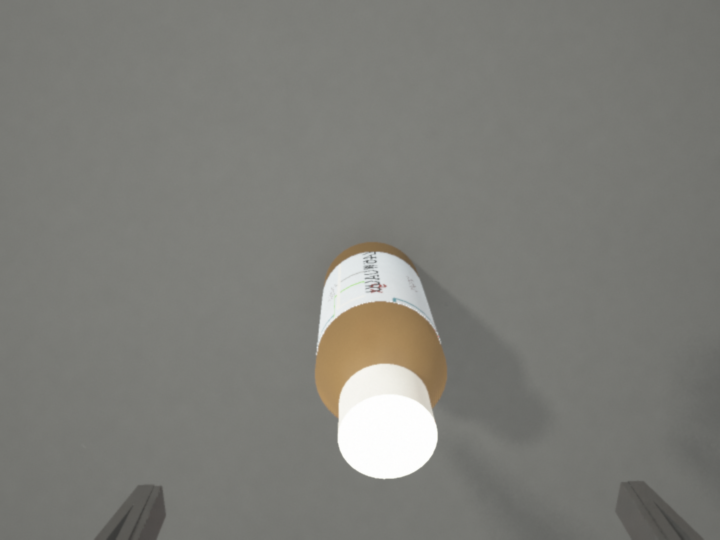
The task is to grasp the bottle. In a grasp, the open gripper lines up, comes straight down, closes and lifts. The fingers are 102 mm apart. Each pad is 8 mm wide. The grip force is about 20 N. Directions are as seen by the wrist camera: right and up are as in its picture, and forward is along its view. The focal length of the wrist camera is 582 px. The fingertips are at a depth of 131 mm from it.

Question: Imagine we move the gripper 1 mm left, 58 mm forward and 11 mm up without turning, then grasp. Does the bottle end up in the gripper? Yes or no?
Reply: Yes
